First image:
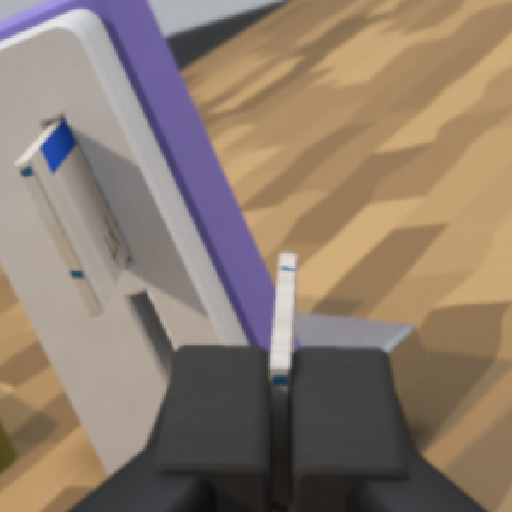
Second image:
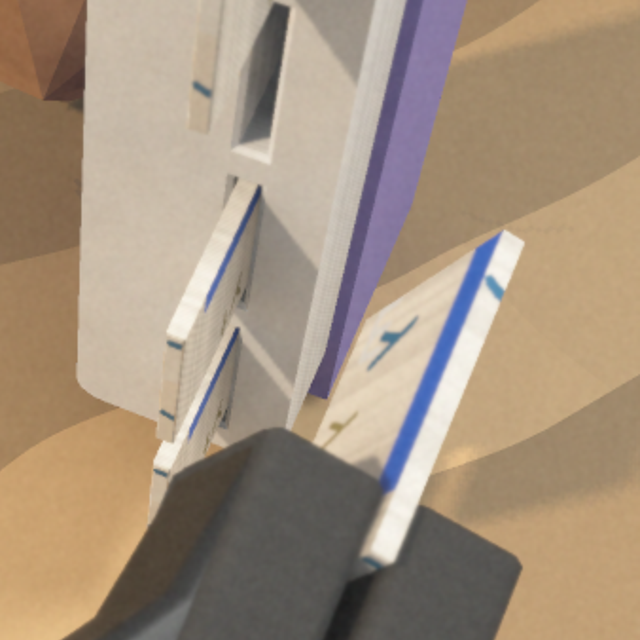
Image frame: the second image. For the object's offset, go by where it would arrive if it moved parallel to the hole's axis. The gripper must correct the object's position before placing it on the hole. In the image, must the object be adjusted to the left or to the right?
To the left
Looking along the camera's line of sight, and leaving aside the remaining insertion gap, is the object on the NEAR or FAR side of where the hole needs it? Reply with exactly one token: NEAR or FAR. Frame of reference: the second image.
NEAR
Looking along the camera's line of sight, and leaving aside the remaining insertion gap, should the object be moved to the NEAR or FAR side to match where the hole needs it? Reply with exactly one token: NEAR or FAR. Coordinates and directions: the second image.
FAR
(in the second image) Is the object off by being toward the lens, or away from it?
Toward the lens, 8 mm.
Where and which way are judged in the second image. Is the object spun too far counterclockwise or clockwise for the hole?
Clockwise
